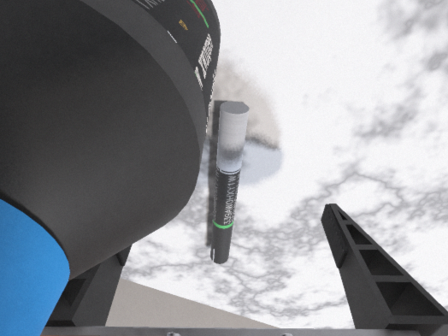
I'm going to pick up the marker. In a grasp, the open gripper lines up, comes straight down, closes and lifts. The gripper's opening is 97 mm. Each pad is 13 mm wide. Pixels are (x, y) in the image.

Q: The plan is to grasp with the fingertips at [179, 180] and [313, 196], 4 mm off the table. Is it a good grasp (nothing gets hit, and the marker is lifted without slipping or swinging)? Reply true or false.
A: true
